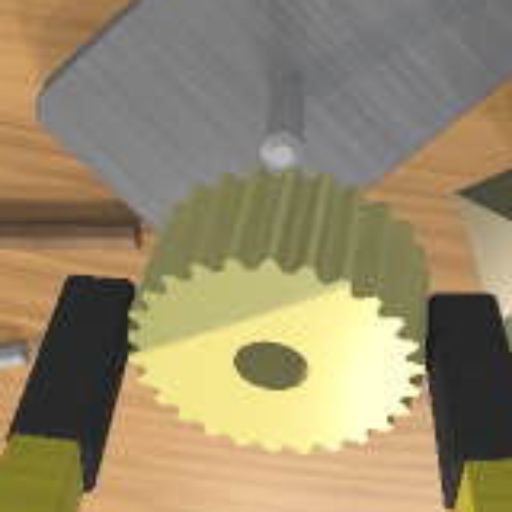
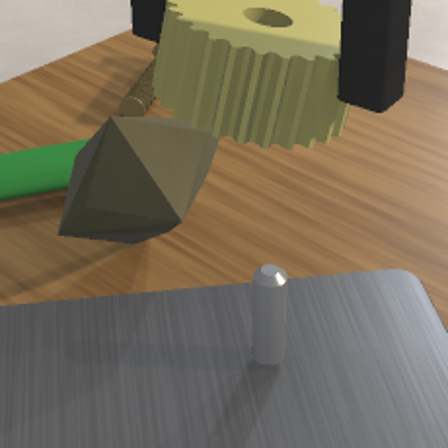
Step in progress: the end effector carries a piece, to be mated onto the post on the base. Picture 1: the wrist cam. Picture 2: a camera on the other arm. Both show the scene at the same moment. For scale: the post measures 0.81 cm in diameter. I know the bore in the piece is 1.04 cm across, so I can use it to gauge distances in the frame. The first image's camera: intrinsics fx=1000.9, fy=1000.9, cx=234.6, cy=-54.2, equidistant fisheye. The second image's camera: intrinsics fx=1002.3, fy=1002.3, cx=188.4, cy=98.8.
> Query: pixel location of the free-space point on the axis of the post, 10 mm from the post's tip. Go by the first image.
[280, 181]
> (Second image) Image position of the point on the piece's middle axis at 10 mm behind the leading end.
[258, 57]
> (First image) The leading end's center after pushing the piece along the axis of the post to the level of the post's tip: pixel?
[296, 130]
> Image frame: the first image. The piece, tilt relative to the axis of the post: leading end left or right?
Right
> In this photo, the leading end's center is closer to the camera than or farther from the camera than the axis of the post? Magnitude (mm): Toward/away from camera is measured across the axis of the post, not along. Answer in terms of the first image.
5.6 mm closer
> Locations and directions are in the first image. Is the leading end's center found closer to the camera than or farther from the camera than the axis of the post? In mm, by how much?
5.6 mm closer
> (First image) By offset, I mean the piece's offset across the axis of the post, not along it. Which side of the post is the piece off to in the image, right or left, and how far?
Right, 2.7 mm
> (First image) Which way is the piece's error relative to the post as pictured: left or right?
Right
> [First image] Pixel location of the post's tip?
[281, 155]
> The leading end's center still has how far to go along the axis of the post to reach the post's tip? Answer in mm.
46.3 mm
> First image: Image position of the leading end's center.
[292, 272]
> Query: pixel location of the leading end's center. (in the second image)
[249, 101]
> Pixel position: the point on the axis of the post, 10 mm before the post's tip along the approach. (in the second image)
[271, 234]
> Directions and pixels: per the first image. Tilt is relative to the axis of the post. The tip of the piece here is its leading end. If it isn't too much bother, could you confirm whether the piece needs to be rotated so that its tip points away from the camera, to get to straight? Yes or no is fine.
Yes
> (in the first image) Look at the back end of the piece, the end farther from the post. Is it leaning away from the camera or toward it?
Away
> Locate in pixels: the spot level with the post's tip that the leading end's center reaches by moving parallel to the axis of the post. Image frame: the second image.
[247, 277]
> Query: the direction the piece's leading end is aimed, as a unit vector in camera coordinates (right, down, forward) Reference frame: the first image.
[0.19, -0.43, 0.88]
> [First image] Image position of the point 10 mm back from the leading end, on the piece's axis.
[281, 319]
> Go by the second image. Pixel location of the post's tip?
[270, 269]
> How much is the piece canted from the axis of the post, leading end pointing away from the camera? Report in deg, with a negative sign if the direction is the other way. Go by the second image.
-4
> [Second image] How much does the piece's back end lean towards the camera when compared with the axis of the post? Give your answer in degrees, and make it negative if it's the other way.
-4
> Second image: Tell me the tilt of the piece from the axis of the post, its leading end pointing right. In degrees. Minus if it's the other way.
-11
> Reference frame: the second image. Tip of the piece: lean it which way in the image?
Right
